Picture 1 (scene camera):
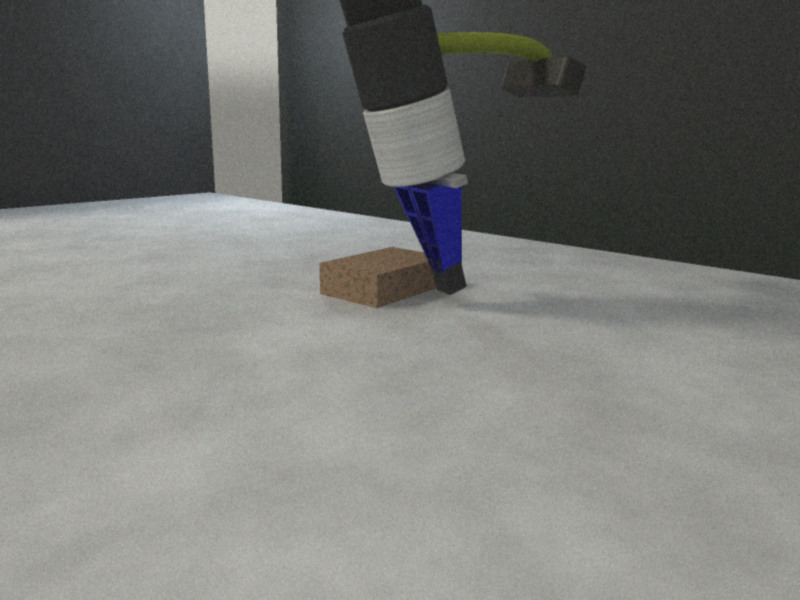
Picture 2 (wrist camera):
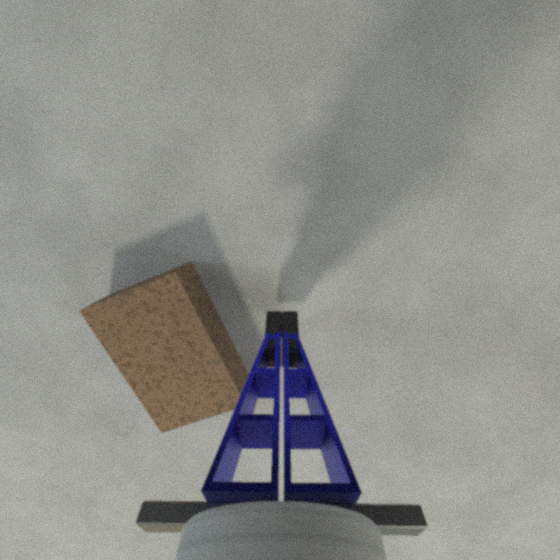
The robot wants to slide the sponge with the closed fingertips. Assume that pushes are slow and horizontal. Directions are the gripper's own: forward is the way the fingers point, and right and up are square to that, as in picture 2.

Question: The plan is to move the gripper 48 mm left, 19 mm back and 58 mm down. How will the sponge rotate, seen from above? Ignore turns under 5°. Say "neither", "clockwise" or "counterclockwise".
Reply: clockwise

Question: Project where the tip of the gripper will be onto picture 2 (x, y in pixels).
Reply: (212, 400)
